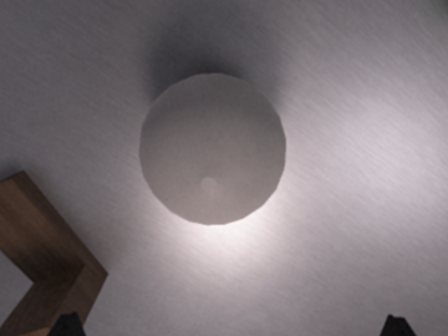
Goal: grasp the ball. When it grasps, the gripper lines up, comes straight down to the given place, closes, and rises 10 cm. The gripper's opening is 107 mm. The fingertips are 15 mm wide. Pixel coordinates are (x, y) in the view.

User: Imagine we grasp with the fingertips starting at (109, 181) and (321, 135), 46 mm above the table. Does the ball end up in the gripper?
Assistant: Yes.
